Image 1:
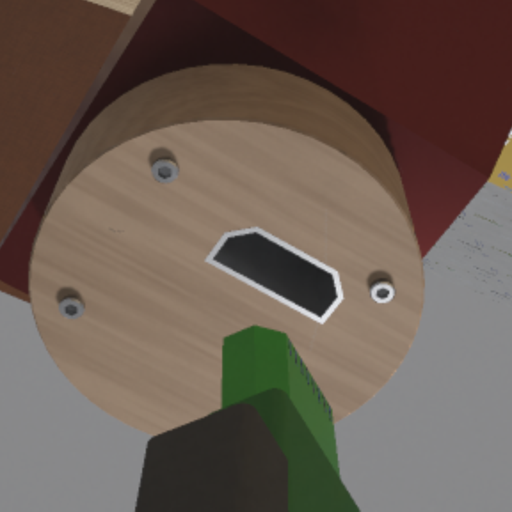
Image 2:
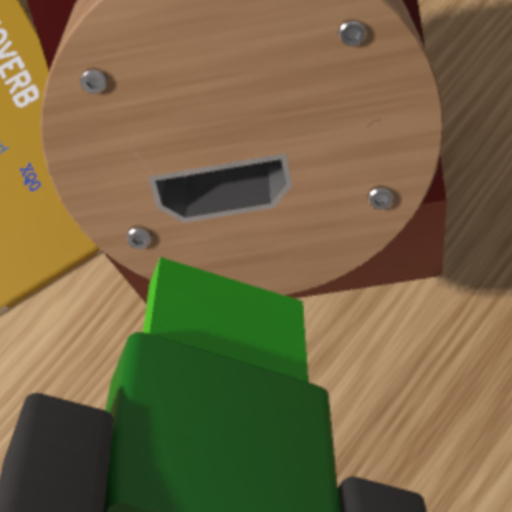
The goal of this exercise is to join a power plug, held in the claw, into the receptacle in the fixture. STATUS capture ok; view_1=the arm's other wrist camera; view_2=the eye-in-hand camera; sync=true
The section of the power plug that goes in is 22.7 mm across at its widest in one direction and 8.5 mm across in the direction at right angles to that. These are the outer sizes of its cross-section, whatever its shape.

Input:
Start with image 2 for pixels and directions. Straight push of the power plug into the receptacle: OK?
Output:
No. Twist the power plug 31 degrees anticlockwise, as seen from its back end. Then slide it straight in.
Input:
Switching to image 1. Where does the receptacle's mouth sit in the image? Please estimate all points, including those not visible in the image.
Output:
x=280, y=271
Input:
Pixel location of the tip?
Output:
x=283, y=380
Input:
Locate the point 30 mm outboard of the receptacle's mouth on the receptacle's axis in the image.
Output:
x=283, y=384
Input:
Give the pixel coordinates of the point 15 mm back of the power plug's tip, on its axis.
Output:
x=287, y=456
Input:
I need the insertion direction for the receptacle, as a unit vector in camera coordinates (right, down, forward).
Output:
[0.00, -0.39, 0.92]
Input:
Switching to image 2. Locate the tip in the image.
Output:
x=222, y=298
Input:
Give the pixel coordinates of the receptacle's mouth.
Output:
x=222, y=190
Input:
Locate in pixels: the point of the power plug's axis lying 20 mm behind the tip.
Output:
x=218, y=399
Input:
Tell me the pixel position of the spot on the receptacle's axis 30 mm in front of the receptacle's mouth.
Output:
x=222, y=301
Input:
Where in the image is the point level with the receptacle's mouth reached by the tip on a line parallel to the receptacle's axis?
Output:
x=223, y=190
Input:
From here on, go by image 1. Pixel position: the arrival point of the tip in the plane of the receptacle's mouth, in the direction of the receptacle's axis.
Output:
x=281, y=270
